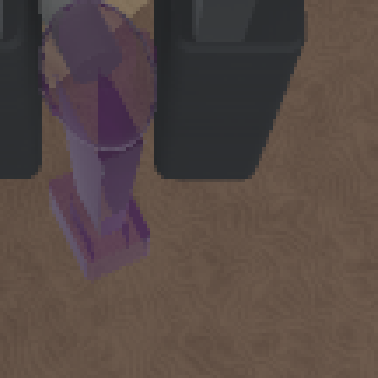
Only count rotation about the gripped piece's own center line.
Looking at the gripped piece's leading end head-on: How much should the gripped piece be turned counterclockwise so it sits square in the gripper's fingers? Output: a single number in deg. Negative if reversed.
26
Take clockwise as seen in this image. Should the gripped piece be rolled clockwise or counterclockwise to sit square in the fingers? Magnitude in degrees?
clockwise, 26°
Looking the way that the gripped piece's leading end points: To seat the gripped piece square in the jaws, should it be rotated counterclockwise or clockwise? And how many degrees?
clockwise, 26°
